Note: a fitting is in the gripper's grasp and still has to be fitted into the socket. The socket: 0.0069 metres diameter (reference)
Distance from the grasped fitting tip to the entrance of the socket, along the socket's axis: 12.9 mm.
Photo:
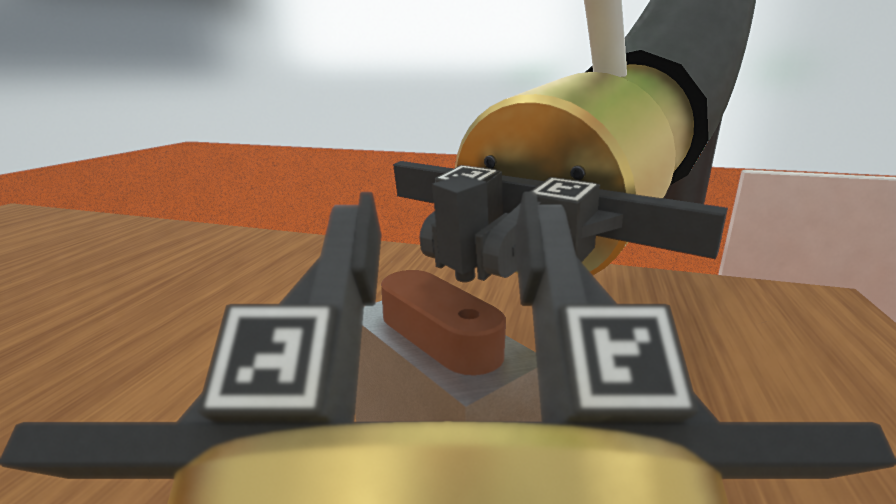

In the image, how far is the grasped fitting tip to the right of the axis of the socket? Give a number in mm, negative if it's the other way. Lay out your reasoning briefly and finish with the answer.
Tip at (465, 277), socket at (468, 313)
Gap along the axis ≈ 12.9 mm
Pushed straight in, it lands at (464, 314)
Its miss has a component of 4.1 px left
Scale that way ≈ 3.14 px/mm
Offset = 4.1 / 3.14 = 1.3 mm
Answer: -1.3
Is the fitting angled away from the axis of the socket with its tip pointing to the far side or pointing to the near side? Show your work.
If it were straight, the fitting would be seen about 66° from end-on
It's seen about 60° from end-on
Its upper end leans 66 - 60 = 6° to the near side, so its tip points to the far side
Answer: Far side
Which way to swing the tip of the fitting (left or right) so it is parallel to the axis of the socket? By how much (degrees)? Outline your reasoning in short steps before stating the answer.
Tip at (465, 277)
30 mm back along its center line: (459, 184)
If it were straight, that would be at (466, 181)
The difference has a component of 7.4 px left
At about 3.54 px/mm, that's 7.4 / 3.54 = 2.1 mm
Its upper end leans asin(2.1 / 30) = 4° that way, so its tip points right
Answer: 4° left
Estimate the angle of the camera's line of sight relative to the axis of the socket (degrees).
61
